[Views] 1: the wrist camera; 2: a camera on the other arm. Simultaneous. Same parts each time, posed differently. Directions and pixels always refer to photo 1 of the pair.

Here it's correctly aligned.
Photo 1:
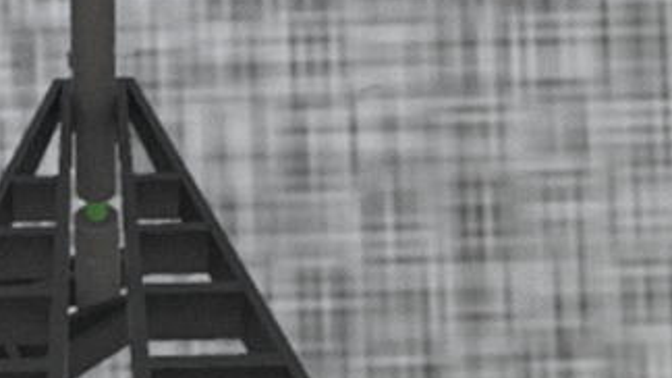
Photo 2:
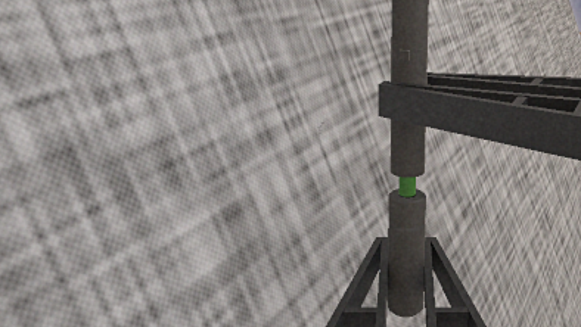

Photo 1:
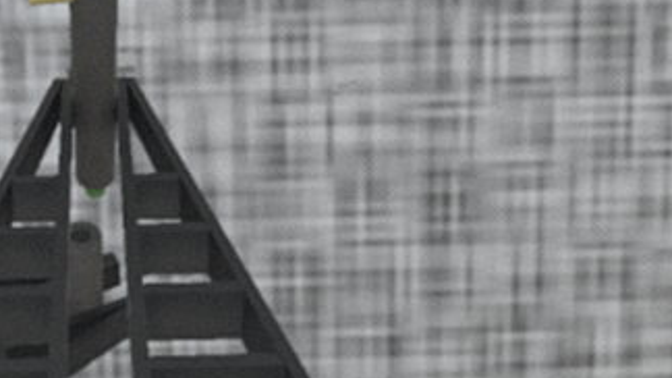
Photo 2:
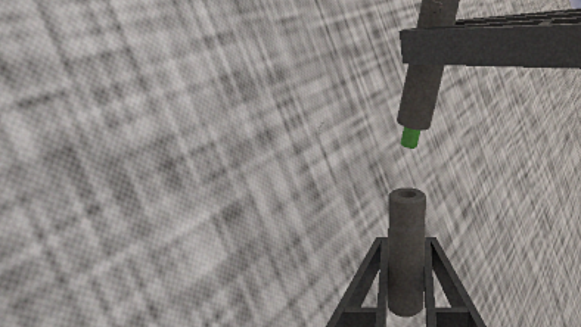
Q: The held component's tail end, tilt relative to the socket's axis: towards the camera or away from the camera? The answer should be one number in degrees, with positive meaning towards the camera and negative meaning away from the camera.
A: 12
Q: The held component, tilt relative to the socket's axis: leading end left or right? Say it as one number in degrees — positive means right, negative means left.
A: 0
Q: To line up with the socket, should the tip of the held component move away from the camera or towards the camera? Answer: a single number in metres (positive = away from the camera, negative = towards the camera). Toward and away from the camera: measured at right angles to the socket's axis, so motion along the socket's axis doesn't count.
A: -0.001
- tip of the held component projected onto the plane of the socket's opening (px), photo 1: (96, 231)
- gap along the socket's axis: 0.010 m

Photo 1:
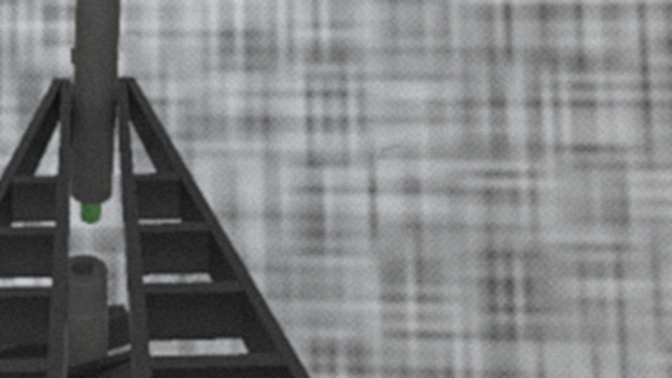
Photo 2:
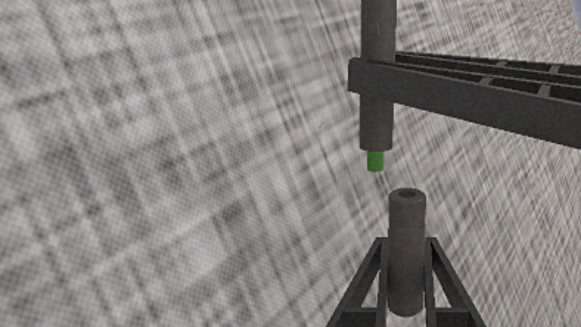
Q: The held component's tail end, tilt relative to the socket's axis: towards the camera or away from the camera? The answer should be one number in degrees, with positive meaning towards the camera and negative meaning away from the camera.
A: 0
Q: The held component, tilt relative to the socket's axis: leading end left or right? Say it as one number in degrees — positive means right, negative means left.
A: -3
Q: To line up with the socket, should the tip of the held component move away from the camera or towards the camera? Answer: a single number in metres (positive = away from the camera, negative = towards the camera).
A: -0.008
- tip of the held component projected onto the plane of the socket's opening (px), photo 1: (90, 239)
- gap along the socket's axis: 0.004 m
